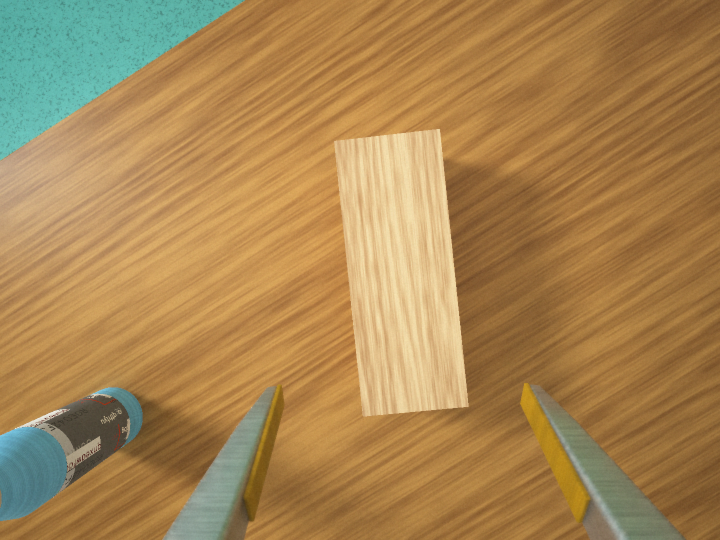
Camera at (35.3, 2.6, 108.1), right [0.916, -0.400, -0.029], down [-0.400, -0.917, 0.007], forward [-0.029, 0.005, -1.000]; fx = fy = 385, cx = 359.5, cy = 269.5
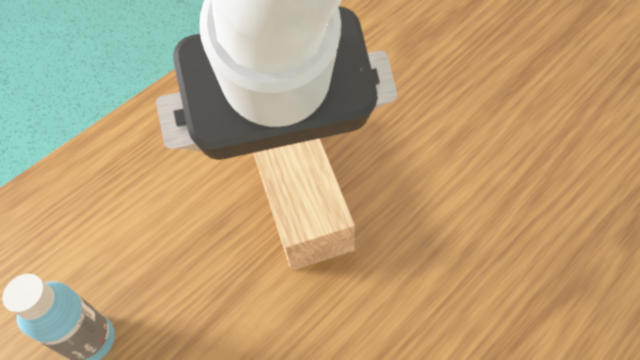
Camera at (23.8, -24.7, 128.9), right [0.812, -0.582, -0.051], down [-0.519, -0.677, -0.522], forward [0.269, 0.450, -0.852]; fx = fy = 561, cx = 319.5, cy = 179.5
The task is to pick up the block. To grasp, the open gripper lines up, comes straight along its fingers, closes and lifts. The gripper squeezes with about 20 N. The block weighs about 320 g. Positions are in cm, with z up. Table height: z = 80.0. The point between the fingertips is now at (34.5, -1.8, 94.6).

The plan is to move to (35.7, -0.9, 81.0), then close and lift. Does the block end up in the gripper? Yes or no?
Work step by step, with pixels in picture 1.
Open fingertips: (338, 311) and (456, 309)
Their height above the table: 1.0 cm
Way in: clear.
The fingers overlap it by 4.9 cm from their tips.
Width at the pads: 6.4 cm
Once gripped, the pads press on it head-on.
Weight: about 320 g
Center of mass: (398, 272)
The pads can hold that.
Answer: Yes

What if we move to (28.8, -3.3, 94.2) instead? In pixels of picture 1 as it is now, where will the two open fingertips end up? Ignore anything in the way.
(160, 489) and (387, 489)

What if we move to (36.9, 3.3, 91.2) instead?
(304, 239) and (494, 236)

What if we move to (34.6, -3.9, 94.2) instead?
(312, 441) and (544, 440)

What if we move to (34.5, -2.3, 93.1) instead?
(297, 392) and (511, 391)
